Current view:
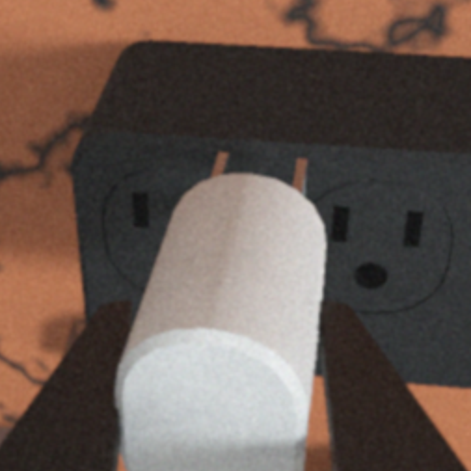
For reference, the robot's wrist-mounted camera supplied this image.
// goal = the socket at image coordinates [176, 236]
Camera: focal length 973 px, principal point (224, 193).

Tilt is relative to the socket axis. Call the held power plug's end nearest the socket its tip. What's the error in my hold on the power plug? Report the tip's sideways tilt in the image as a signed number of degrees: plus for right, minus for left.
2.5°
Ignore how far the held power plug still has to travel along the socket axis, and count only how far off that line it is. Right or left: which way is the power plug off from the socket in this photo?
It's off to the right.
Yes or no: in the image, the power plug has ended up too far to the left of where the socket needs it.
No
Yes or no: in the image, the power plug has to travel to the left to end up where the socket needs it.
Yes
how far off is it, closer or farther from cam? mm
closer, 17.0 mm
